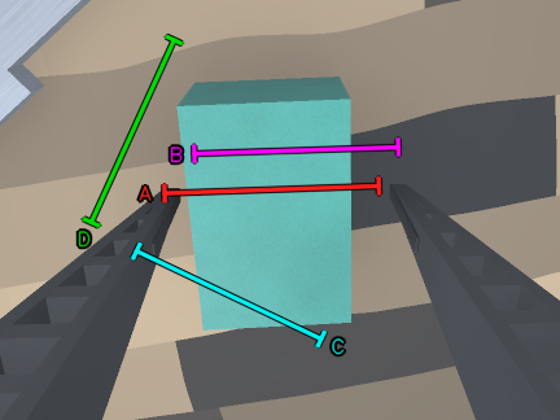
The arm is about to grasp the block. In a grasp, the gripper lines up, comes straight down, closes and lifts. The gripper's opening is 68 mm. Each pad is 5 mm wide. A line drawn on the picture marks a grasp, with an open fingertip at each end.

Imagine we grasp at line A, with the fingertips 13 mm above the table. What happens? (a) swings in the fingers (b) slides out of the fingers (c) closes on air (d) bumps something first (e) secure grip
e
